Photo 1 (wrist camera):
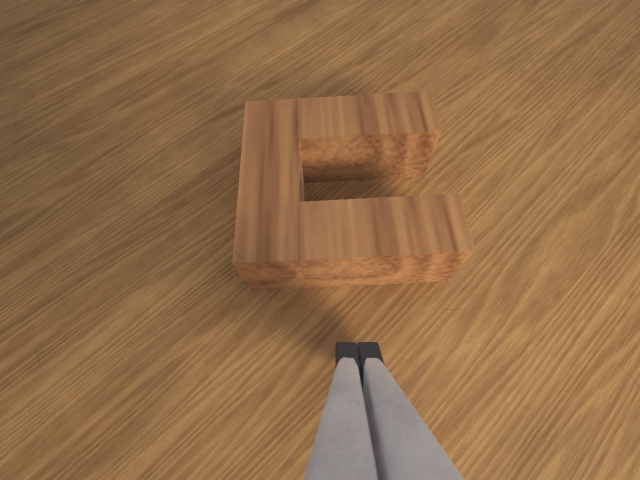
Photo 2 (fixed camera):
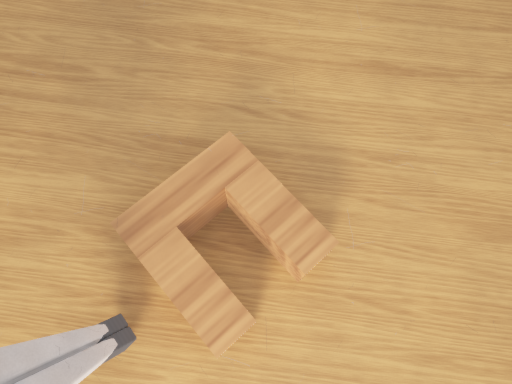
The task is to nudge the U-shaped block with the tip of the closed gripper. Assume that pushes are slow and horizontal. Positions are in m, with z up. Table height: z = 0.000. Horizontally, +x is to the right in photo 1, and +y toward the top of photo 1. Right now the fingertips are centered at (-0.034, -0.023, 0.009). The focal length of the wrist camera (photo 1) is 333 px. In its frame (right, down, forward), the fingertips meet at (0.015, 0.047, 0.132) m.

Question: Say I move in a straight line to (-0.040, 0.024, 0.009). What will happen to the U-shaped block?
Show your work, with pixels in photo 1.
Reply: The push goes from (356, 357) to (339, 251).
In photo 1, it goes mostly up.
The center of mass is at (332, 189). Projected to the push's height, it's at (332, 198).
The push's line passes through the center of mass.
Pushing up, through the center of mass, slides it with almost no turn.
Answer: It slides along with almost no turn.

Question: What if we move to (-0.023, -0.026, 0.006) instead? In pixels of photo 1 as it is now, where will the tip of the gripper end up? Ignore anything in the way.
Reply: (384, 367)

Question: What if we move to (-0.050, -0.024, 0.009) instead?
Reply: (316, 361)

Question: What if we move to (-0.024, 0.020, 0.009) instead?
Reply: (374, 259)
